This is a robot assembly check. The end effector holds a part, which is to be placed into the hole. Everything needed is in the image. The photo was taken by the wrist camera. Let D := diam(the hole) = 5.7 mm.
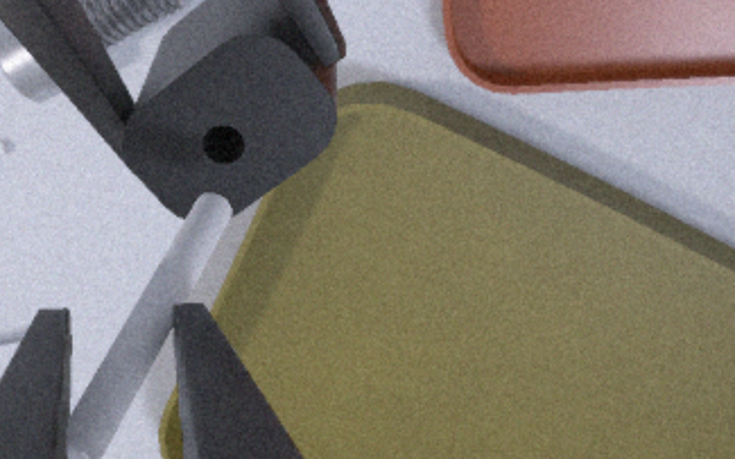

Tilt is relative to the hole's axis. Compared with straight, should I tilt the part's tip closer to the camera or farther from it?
Farther from the camera.
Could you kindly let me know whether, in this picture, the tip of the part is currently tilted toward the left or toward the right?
The tip is tilted toward the right.
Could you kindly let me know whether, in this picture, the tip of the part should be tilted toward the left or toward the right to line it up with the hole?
The tip should be tilted toward the left.
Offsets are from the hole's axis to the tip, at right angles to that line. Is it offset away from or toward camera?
Away
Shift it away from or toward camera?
Toward
